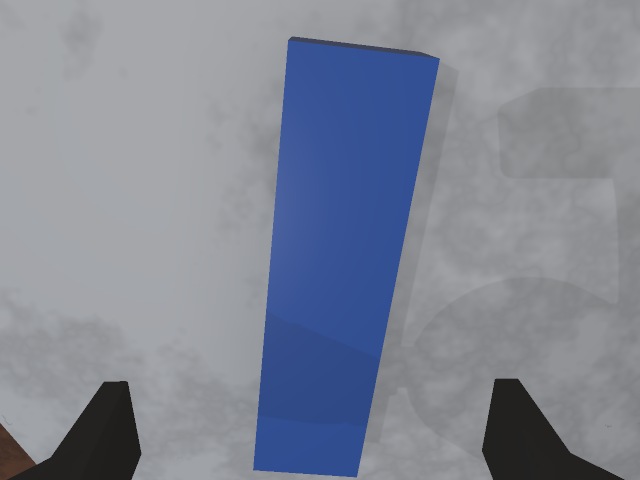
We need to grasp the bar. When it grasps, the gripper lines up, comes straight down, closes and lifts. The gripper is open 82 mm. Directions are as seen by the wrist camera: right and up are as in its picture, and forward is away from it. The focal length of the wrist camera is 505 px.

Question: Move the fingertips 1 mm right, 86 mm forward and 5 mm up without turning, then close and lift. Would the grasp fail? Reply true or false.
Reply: false

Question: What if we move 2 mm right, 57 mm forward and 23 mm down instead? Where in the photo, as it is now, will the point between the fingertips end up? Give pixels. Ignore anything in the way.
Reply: [320, 426]

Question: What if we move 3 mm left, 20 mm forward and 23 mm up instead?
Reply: [303, 308]

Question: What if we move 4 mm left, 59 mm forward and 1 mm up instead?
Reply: [303, 355]

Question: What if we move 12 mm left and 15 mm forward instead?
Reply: [269, 397]

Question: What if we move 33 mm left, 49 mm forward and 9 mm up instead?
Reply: [214, 339]

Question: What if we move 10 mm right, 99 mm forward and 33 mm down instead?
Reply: [339, 413]
